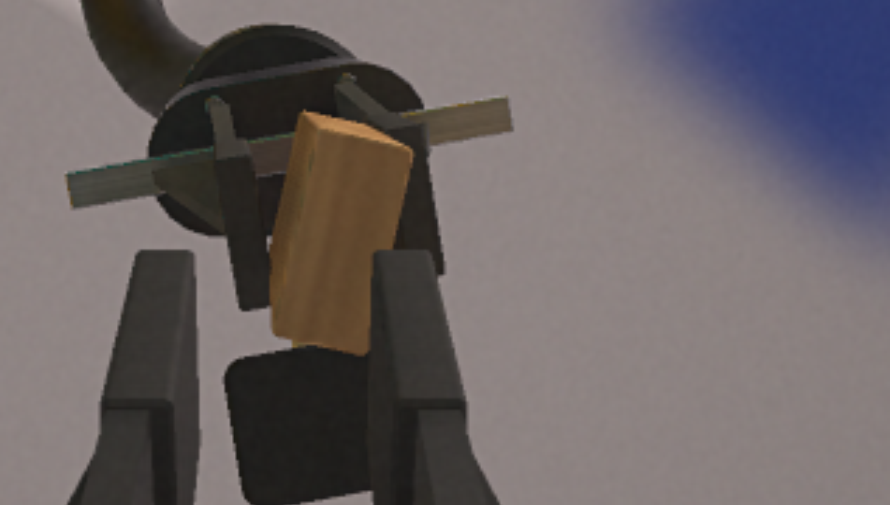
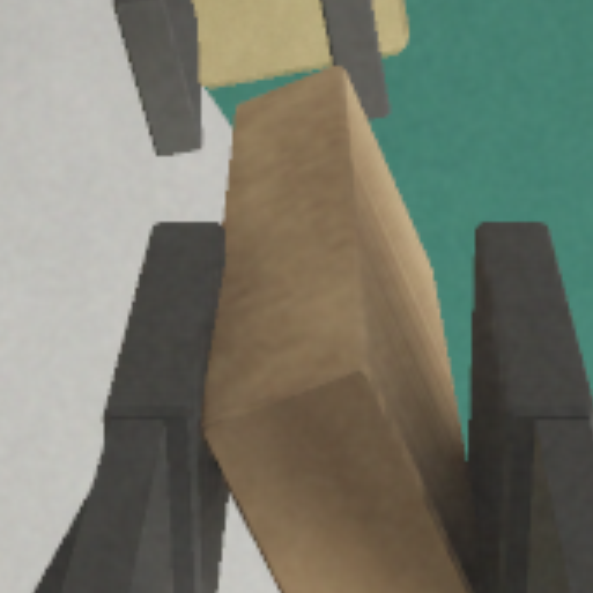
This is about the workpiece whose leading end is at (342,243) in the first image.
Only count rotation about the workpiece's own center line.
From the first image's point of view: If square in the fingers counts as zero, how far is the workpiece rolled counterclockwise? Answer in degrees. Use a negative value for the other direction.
-22

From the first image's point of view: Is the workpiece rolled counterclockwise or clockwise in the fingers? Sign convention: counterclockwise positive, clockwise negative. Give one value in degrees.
-22

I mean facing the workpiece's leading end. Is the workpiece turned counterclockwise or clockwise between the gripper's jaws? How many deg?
22° clockwise

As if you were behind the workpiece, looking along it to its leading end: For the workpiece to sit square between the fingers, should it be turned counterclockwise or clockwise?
Clockwise
